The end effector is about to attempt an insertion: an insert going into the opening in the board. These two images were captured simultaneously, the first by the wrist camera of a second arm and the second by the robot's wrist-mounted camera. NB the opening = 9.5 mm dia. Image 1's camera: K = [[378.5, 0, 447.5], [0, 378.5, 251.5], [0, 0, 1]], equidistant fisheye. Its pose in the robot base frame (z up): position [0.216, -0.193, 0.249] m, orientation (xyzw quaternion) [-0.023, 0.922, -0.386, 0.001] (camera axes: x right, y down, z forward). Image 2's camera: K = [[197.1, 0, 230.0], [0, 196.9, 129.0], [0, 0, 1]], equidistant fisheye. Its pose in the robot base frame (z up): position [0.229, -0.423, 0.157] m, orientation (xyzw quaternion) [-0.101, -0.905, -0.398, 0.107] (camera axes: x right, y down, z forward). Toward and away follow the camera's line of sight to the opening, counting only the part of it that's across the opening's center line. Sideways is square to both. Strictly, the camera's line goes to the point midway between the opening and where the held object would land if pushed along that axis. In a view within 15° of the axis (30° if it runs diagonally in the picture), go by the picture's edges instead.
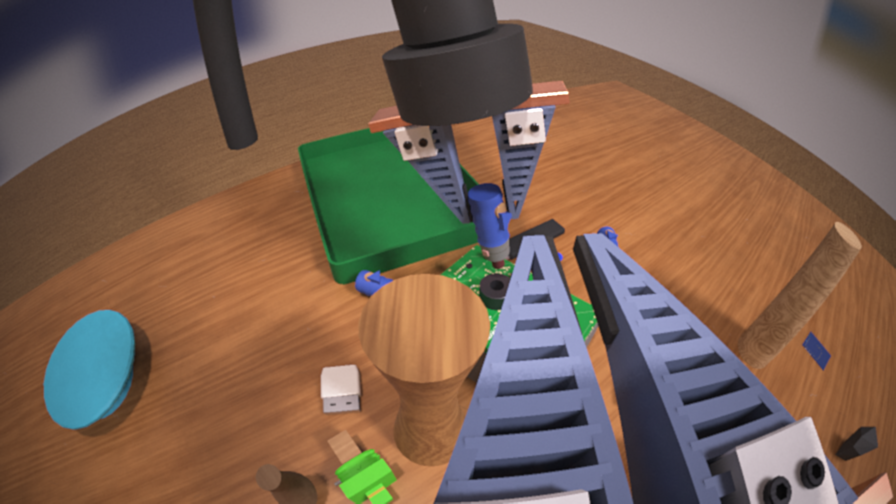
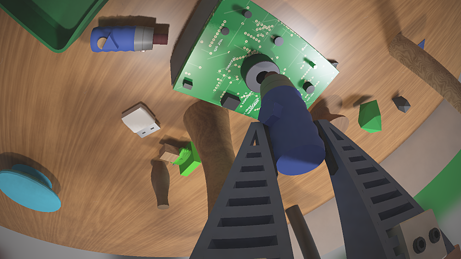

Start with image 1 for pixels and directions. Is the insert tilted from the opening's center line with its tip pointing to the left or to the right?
Right

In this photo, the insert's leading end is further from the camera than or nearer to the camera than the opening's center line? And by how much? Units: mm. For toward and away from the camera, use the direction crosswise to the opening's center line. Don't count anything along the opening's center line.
6.9 mm further

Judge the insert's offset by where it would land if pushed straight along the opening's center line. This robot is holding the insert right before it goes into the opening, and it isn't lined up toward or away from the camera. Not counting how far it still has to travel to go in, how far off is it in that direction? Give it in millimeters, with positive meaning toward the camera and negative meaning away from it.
-6.9 mm

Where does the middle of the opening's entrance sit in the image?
[497, 285]

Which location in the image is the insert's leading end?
[498, 264]

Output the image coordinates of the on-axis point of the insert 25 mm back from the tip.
[492, 235]

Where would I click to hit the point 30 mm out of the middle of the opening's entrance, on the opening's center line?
[499, 251]

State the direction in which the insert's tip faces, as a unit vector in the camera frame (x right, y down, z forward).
[0.22, 0.74, 0.64]

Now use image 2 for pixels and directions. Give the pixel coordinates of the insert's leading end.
[271, 77]

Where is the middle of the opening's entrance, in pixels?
[263, 77]

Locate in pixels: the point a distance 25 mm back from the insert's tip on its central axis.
[282, 104]

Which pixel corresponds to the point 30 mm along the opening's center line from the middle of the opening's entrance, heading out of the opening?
[283, 106]

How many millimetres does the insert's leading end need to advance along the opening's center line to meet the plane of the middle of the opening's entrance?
11.8 mm

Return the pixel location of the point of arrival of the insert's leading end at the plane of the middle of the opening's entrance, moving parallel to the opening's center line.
[264, 67]

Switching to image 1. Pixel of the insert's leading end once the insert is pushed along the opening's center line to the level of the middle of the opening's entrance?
[497, 277]
